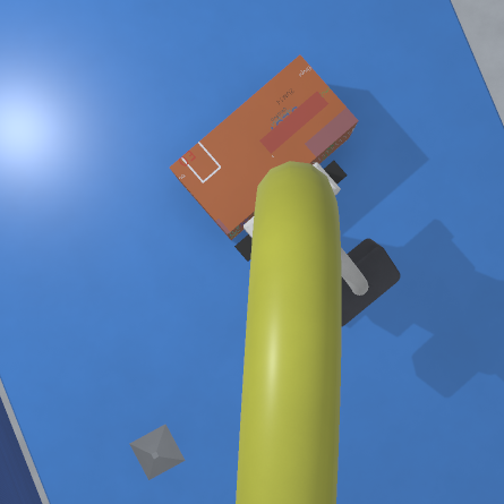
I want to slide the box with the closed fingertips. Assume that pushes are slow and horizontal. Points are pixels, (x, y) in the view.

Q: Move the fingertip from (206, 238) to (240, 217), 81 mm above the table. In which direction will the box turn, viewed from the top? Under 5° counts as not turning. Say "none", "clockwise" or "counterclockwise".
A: counterclockwise
